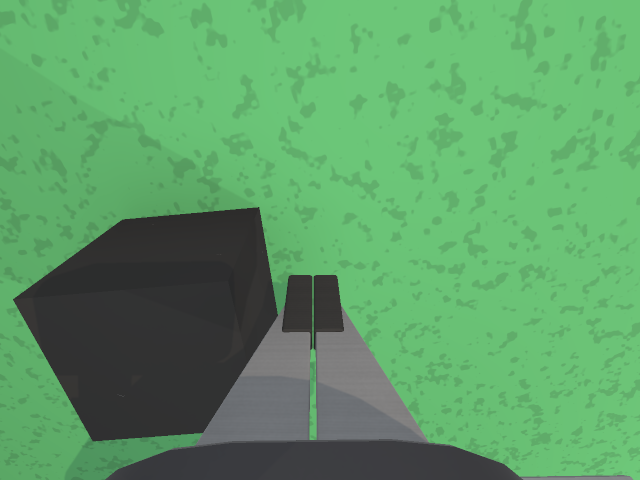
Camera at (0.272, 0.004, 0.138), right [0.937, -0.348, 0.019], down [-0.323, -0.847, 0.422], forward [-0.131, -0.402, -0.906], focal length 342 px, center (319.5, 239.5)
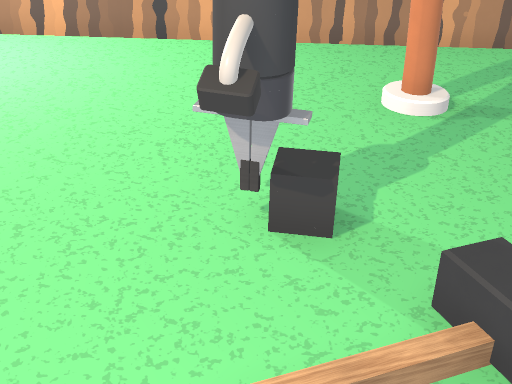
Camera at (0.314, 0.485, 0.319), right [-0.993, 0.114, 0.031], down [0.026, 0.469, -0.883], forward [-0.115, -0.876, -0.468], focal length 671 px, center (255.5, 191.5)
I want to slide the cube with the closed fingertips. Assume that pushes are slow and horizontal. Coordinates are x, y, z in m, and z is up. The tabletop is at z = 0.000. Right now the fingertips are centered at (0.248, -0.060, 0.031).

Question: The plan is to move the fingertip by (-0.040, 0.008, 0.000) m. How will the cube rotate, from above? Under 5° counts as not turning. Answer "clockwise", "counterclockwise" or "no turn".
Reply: counterclockwise

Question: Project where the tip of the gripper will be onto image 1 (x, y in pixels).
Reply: (204, 298)

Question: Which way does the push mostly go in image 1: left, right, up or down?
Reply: left

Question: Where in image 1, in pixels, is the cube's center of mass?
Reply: (184, 312)

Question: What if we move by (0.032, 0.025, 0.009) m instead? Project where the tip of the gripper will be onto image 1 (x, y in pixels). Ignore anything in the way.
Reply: (382, 202)

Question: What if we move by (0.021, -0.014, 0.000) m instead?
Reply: (379, 295)

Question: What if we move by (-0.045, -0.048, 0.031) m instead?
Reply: (242, 476)

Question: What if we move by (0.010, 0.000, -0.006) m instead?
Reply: (337, 267)

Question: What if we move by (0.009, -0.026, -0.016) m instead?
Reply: (353, 305)

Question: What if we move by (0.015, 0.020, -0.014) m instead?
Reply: (330, 208)

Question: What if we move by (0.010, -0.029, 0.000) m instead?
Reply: (361, 334)
